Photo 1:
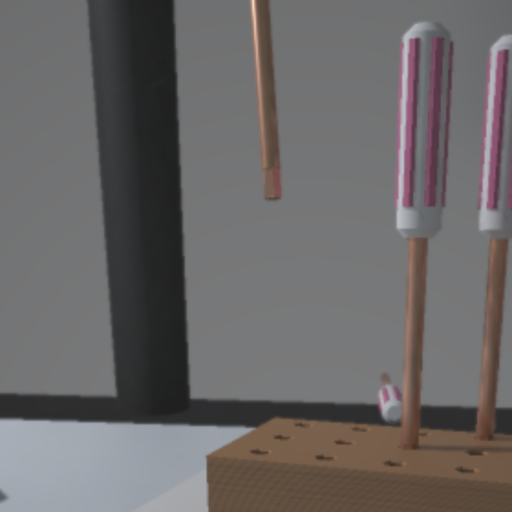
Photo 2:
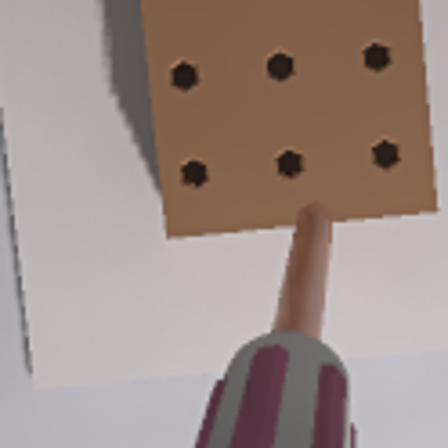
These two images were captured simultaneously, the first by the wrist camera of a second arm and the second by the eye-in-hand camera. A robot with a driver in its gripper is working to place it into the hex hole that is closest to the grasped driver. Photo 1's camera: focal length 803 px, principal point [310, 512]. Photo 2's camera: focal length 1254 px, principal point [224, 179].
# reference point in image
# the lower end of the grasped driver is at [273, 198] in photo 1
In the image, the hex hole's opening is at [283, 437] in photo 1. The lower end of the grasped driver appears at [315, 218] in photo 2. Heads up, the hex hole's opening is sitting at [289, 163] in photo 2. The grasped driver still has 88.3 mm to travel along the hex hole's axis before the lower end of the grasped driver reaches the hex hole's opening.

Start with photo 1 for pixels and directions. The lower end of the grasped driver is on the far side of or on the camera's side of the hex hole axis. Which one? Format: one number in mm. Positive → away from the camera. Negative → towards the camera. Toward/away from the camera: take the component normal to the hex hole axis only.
1.1
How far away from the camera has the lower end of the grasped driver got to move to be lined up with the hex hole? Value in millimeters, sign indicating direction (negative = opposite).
-1.1
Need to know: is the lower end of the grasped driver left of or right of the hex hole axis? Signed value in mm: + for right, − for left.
-3.2
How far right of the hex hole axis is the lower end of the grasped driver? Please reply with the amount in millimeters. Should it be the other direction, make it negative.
-3.2
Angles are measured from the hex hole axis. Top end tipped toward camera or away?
away
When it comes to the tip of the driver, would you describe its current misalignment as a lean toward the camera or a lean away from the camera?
Toward
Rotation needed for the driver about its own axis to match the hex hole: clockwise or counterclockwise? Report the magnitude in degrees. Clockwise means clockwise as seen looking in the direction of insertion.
Unclear from this view: probably between 8 deg clockwise and 24 deg counterclockwise. A closer look or another angle would help.
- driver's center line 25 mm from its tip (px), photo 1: [268, 125]
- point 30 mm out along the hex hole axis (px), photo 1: [283, 361]
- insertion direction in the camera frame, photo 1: [0.00, 0.95, 0.32]
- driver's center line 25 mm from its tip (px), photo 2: [309, 254]
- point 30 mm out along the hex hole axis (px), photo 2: [296, 173]
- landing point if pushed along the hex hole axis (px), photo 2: [291, 176]
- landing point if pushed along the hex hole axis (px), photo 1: [275, 436]
